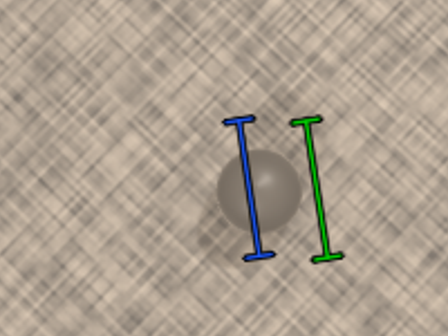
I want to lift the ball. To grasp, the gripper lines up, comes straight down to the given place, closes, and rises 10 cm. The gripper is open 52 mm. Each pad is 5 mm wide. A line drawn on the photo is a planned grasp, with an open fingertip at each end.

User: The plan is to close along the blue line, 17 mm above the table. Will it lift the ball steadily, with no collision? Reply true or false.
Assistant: true
